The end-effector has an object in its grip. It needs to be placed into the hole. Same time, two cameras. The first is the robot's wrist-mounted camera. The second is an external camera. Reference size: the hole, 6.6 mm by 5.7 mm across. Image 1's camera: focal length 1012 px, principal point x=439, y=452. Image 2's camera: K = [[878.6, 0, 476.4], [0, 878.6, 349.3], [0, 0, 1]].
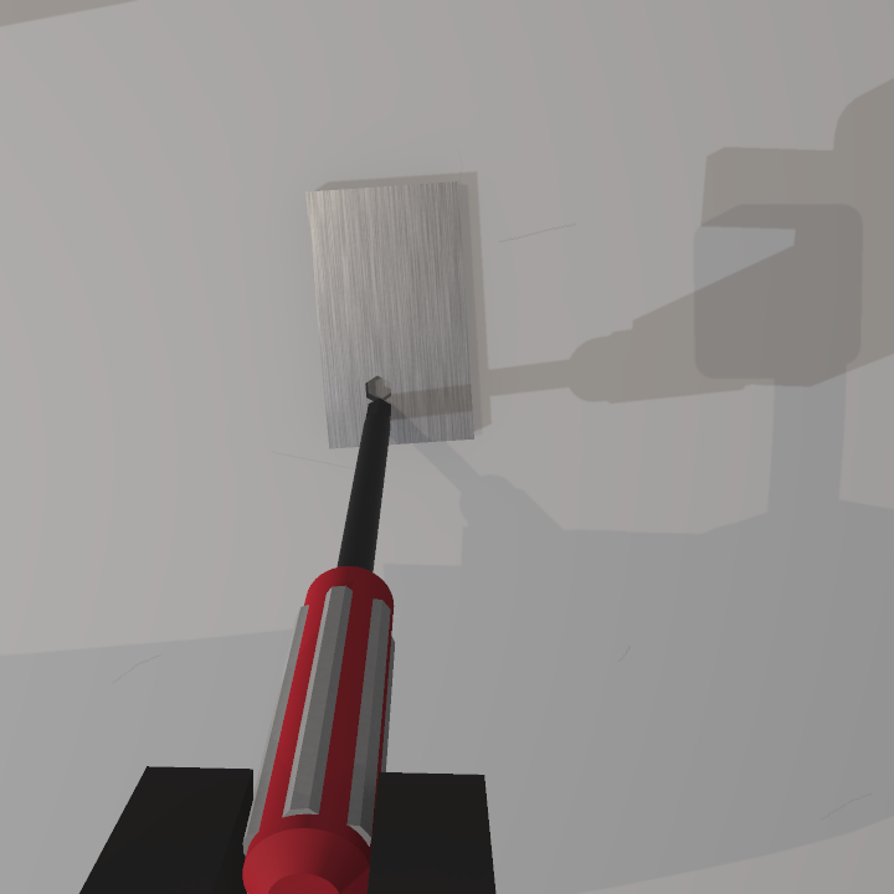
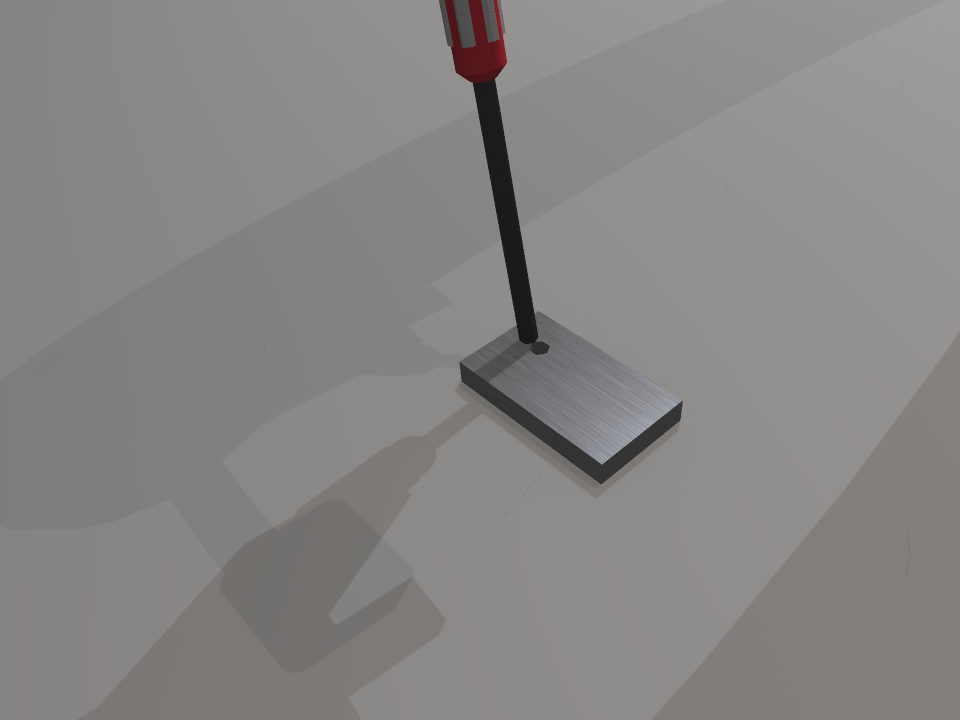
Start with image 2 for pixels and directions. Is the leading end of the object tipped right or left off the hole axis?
right
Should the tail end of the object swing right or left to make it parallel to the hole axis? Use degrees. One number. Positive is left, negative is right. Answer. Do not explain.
-7
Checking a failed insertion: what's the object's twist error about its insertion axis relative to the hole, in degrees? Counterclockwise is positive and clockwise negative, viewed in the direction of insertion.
-6°
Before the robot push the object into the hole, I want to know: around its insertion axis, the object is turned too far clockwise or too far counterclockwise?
Too far clockwise
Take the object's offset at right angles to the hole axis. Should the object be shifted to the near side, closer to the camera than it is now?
Yes
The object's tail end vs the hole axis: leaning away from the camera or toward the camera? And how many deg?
away, 9°
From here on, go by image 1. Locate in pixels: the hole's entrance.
x=378, y=389
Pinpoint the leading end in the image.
x=379, y=409
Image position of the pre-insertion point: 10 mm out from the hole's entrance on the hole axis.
x=375, y=396
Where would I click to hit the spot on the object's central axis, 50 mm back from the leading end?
x=364, y=505
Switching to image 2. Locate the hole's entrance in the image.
x=539, y=348
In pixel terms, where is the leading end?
x=529, y=339
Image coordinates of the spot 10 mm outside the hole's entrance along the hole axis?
x=538, y=323
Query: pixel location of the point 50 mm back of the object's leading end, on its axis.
x=502, y=189
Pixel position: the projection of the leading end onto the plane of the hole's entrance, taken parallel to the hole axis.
x=529, y=341
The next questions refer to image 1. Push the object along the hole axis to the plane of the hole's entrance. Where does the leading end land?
x=379, y=409
